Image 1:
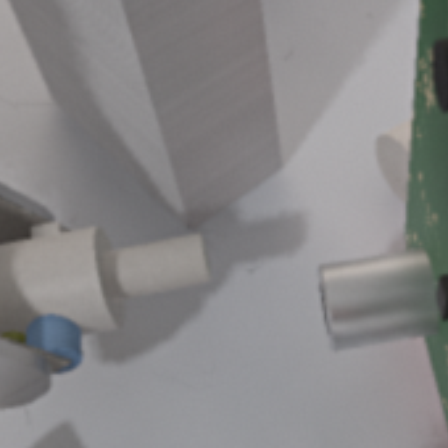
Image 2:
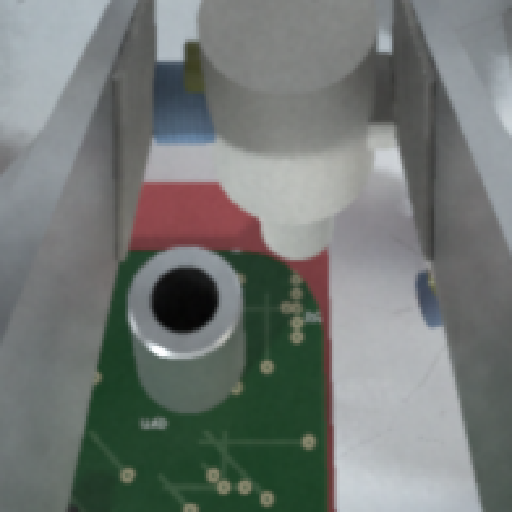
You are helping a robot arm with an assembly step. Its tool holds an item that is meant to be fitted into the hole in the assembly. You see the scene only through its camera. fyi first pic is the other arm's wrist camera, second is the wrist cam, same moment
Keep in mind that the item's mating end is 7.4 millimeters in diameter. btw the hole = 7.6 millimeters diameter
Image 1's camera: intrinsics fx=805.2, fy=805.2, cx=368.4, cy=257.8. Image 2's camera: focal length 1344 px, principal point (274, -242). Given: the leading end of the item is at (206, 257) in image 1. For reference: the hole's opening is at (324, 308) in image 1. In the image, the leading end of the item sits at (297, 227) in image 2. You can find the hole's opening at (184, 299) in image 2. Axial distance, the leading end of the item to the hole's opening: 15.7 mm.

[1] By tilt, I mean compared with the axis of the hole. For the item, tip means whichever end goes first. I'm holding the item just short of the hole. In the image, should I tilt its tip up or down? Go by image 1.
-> Down
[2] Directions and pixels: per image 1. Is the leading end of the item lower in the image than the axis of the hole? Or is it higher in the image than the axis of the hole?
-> higher
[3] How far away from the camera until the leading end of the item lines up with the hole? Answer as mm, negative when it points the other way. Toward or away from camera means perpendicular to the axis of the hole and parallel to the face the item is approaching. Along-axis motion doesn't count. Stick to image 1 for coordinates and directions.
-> -7
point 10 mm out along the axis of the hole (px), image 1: (253, 320)
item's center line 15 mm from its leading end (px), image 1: (104, 278)
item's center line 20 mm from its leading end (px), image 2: (291, 114)
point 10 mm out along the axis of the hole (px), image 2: (180, 255)
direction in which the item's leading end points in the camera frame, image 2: [0.04, 0.75, 0.66]
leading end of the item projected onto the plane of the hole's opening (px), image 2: (295, 297)
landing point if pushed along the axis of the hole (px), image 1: (311, 240)
